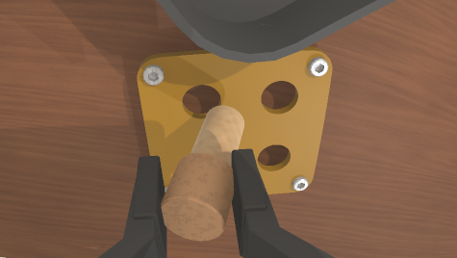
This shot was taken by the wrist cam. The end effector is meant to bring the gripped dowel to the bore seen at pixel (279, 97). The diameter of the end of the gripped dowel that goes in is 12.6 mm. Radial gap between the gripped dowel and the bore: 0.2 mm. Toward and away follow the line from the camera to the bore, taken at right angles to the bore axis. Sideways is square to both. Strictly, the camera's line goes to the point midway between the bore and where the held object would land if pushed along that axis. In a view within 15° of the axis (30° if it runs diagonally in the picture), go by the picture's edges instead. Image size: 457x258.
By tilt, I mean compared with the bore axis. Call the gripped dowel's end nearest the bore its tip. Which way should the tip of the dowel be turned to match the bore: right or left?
Left
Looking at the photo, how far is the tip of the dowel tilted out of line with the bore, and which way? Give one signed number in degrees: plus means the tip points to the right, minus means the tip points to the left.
18°
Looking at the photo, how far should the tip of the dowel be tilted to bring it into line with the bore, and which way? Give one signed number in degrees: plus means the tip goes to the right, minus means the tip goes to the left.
-18°
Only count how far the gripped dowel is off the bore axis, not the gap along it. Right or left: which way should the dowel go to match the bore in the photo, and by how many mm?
Right, 19.6 mm
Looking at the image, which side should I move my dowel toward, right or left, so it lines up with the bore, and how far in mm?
Right, 19.6 mm
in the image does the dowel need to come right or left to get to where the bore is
right
